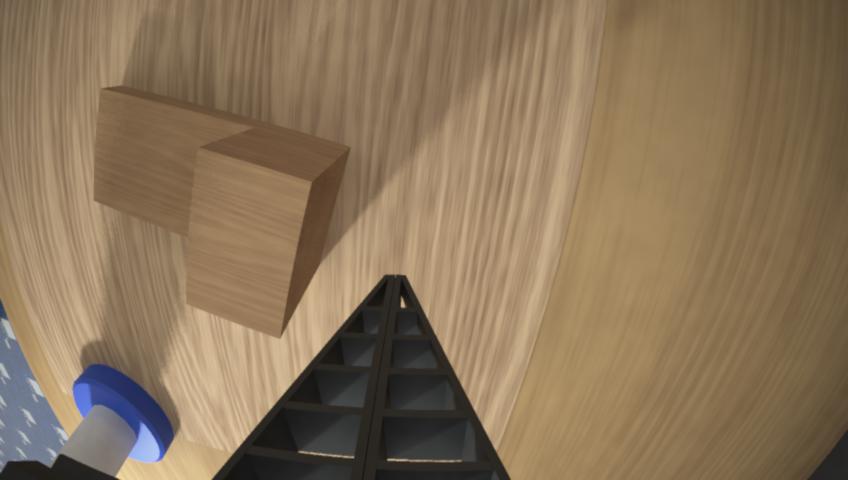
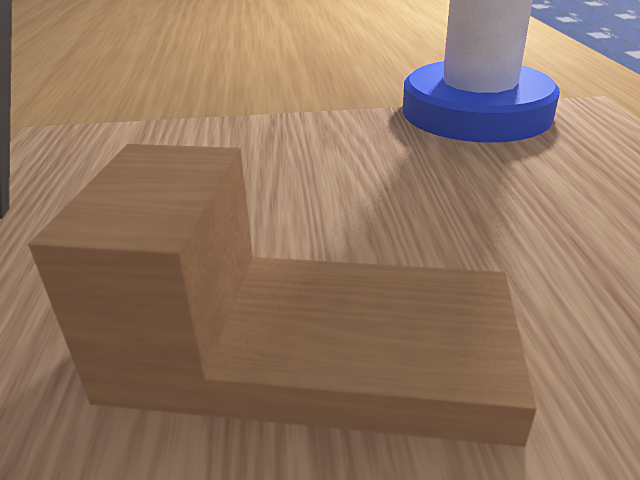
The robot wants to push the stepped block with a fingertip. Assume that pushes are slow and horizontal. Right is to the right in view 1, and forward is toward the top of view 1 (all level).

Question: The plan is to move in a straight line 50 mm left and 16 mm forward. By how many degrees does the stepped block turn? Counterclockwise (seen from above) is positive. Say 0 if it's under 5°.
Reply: 0

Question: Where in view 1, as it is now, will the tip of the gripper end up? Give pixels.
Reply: (246, 236)
